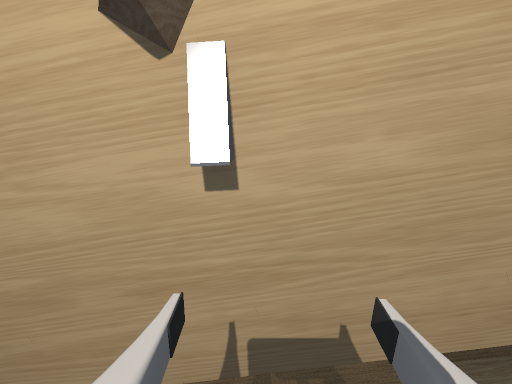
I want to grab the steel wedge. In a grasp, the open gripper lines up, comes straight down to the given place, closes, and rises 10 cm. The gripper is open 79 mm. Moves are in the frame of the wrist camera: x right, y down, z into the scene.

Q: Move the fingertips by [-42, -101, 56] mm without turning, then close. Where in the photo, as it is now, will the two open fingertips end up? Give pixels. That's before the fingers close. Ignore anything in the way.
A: [140, 107] and [266, 110]

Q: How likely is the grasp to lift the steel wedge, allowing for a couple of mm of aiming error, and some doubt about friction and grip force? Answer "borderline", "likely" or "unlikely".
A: unlikely

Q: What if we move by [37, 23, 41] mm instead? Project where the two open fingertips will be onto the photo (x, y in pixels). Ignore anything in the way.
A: [268, 316] and [406, 319]

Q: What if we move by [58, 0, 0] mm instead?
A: [321, 306] and [511, 311]

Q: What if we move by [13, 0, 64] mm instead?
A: [229, 264] and [349, 268]

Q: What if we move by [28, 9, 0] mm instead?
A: [252, 328] and [440, 333]
